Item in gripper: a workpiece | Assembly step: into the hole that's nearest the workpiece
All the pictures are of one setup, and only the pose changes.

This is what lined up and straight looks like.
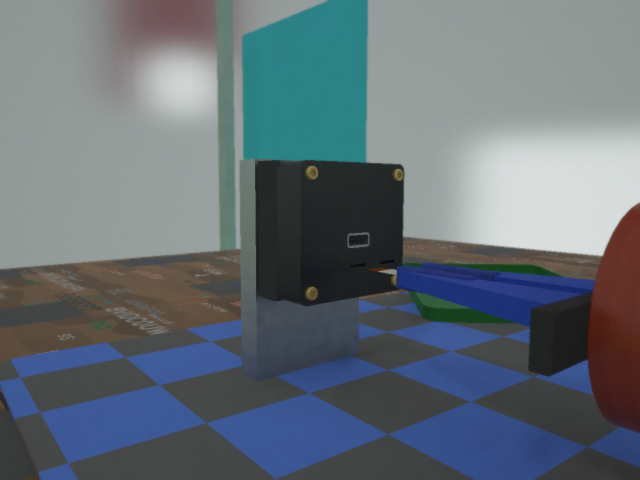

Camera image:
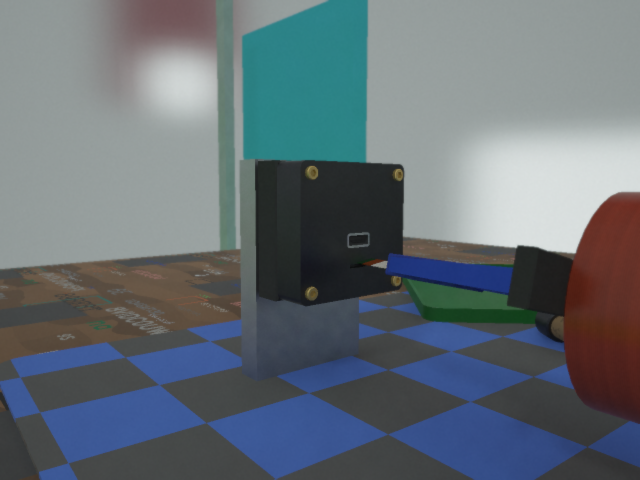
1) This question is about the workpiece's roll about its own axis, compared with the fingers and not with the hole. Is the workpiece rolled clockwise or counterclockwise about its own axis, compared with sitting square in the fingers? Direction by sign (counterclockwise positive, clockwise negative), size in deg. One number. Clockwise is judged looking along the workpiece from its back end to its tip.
23
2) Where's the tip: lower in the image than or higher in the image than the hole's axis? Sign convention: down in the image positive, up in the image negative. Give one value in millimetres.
-3
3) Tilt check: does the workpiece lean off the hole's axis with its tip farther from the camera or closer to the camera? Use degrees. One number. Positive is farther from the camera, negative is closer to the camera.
4
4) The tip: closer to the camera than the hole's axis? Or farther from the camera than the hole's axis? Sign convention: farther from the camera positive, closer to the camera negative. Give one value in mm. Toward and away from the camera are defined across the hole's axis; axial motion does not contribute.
2
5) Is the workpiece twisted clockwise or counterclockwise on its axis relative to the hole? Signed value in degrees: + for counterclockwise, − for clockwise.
9
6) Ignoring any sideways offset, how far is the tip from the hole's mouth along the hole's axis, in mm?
1 mm

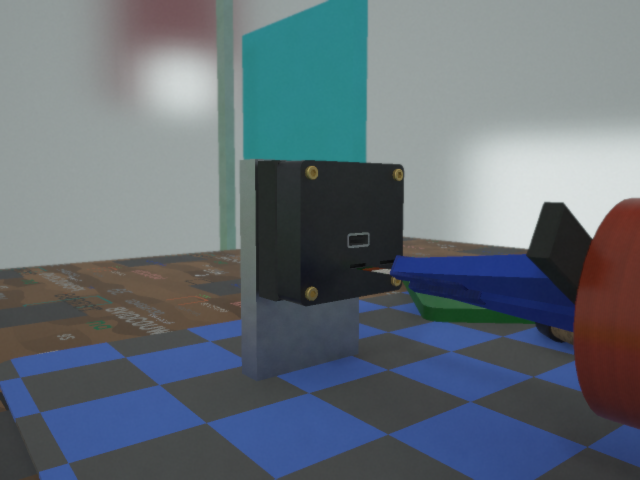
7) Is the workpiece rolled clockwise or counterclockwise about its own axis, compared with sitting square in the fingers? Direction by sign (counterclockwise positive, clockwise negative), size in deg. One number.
30
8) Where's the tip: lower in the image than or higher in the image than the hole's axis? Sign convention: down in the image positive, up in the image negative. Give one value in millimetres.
0
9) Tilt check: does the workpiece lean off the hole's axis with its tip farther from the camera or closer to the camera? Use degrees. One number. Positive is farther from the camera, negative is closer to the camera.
0
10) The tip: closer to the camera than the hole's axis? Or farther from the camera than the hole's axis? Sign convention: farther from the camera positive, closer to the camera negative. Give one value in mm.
0
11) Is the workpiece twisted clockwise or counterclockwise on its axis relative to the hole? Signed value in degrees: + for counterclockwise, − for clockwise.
0
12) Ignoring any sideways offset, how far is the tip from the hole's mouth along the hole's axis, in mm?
3 mm

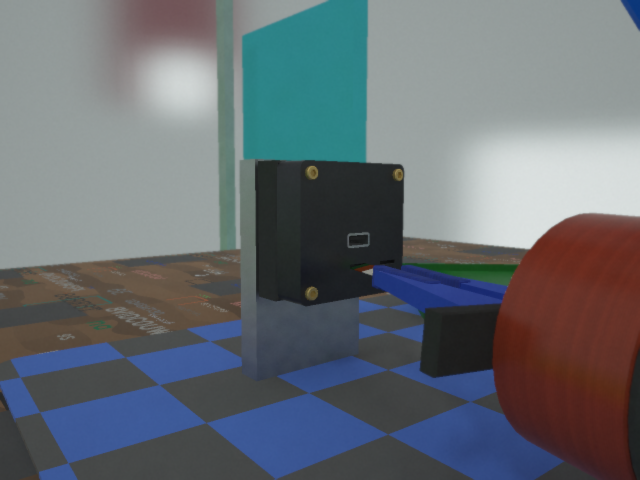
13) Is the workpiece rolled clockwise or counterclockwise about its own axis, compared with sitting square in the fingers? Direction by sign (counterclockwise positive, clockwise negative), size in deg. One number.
13
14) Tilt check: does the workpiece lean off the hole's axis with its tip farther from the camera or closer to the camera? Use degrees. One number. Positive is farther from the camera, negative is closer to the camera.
10
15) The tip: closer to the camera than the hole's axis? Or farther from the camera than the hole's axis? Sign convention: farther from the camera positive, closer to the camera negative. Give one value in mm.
-2
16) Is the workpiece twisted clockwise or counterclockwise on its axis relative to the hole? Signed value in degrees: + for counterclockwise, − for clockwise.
10
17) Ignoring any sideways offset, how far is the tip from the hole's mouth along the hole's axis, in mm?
2 mm
